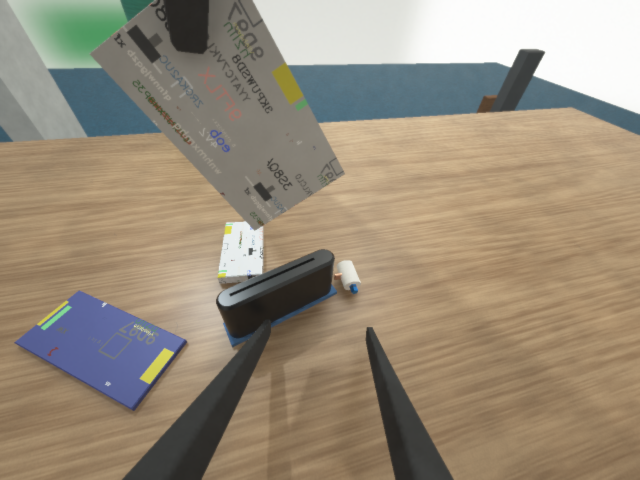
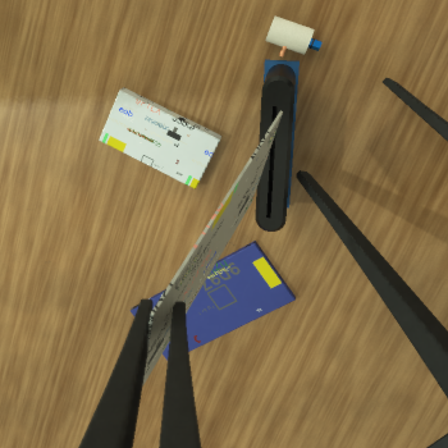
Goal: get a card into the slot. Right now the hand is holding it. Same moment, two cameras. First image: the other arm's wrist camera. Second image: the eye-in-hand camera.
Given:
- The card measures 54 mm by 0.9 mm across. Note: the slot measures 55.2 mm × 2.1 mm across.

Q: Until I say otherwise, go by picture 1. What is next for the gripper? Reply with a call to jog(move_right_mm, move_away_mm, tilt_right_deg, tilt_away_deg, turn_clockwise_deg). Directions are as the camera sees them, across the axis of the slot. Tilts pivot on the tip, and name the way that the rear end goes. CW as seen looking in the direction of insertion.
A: jog(-15.7, -7.9, 30, -8, -16)

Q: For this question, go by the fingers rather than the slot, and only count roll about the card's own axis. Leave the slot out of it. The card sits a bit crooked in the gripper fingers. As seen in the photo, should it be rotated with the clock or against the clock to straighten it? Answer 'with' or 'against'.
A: against

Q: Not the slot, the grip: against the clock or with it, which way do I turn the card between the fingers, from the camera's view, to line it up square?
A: against
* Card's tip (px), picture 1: [298, 202]
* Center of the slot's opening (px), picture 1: [274, 275]
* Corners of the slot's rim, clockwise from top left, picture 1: [229, 293], [313, 257], [314, 259], [230, 296]
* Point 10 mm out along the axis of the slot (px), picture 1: [273, 265]
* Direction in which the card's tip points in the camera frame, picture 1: [0.48, 0.65, 0.59]
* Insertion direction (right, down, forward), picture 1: [-0.04, 0.70, 0.71]
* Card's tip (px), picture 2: [265, 160]
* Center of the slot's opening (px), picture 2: [271, 163]
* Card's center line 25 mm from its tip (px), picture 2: [237, 206]
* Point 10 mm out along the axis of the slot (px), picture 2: [270, 170]
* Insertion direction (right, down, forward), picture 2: [0.23, -0.26, 0.94]
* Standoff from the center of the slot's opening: 48 mm
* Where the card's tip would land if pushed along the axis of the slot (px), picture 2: [271, 127]
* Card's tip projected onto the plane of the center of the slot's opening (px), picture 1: [299, 263]

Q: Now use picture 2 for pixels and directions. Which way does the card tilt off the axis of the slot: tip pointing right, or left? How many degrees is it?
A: 15° right
